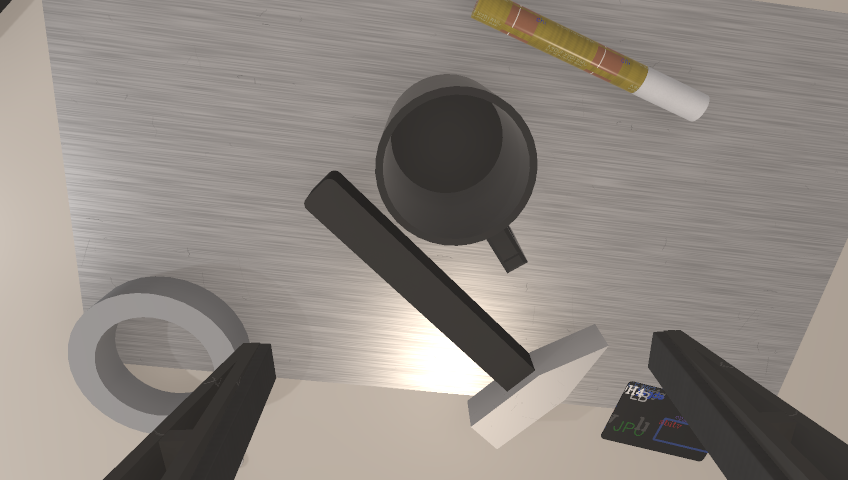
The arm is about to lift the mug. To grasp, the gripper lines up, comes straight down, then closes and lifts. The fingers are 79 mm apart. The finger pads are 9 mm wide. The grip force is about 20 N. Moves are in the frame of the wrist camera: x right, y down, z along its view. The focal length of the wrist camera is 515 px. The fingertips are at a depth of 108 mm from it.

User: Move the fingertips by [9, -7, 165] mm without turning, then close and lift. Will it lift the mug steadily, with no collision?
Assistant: No.

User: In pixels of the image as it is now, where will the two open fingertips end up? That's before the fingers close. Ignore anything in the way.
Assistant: [381, 273] and [530, 269]

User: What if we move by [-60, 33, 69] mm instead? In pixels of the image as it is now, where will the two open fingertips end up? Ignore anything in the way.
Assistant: [157, 408] and [387, 401]

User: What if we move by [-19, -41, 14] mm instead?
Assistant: [212, 175] and [545, 166]

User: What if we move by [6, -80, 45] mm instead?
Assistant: [338, 56] and [603, 49]

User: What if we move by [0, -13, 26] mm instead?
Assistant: [303, 287] and [606, 278]

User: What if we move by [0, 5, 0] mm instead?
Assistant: [274, 386] and [649, 374]

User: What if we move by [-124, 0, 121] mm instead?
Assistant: [75, 296] and [252, 291]

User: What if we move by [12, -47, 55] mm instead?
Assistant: [361, 171] and [609, 164]

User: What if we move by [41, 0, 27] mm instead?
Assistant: [458, 336] and [759, 327]
